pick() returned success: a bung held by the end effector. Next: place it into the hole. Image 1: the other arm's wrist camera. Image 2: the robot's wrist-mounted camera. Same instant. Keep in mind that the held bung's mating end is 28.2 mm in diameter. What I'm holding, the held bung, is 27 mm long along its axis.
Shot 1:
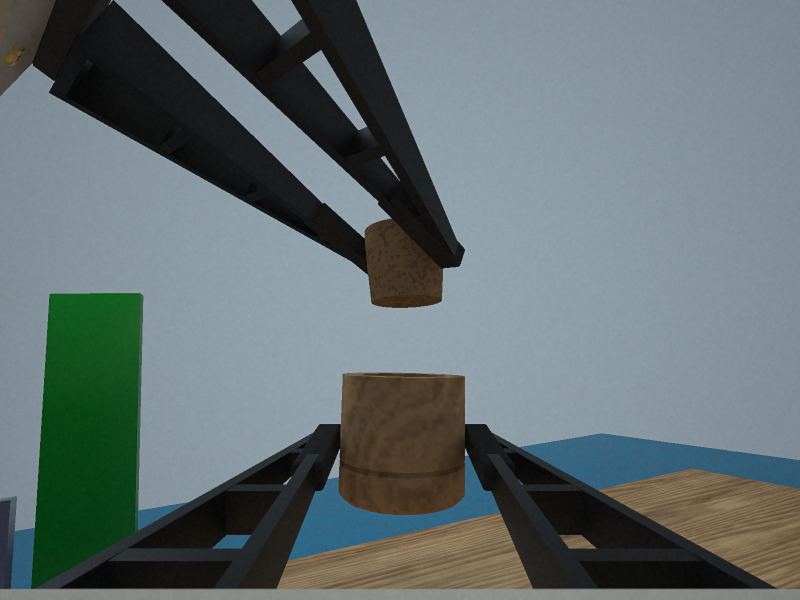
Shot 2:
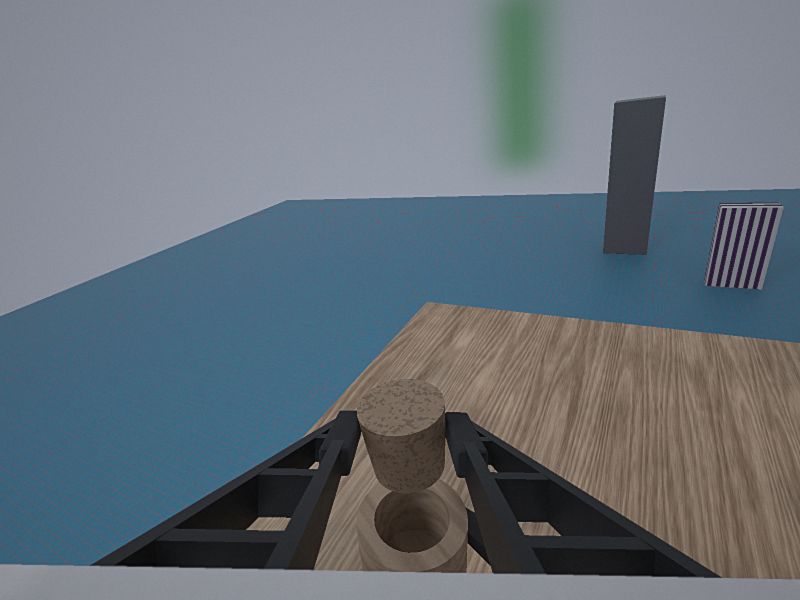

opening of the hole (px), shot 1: (403, 374)
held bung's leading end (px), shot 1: (406, 301)
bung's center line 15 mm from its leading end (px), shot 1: (405, 262)
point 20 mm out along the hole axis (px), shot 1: (404, 318)
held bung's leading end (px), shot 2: (409, 464)
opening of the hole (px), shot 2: (411, 516)
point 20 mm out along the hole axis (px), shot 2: (409, 478)
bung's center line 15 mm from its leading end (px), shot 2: (404, 431)
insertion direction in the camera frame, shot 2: [0.05, 0.91, 0.41]
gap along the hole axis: 26.3 mm
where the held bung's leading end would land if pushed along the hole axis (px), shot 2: (411, 514)
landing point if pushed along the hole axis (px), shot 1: (405, 374)
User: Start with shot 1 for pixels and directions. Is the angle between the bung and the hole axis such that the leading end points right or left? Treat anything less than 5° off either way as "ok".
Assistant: ok
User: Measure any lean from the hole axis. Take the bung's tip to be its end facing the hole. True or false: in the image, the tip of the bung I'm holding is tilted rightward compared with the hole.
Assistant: True
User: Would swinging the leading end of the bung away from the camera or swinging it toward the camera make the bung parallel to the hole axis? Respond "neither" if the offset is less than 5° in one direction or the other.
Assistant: neither
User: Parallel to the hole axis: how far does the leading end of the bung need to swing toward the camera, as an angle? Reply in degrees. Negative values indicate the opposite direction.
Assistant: -3
